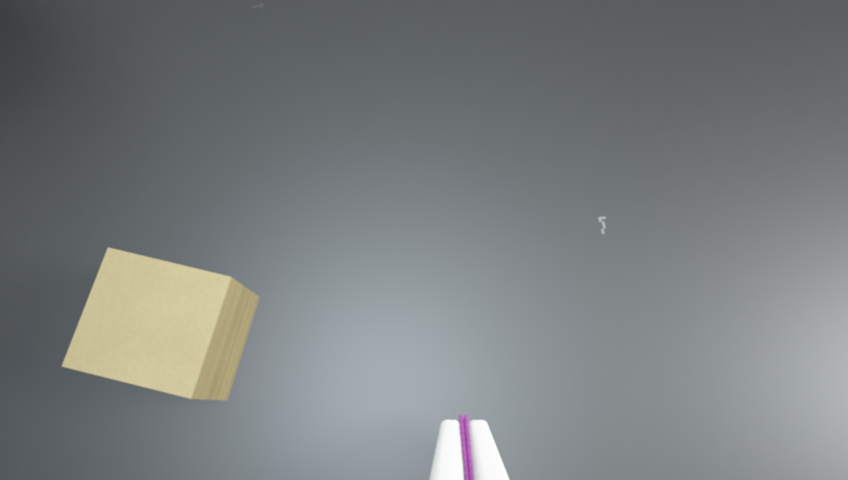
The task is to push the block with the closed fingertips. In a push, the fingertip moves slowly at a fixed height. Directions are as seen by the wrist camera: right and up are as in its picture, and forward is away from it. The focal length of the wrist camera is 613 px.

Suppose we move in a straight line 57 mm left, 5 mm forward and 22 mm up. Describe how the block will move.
It slides along with almost no turn.

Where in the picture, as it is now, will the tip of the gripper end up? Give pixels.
(210, 342)
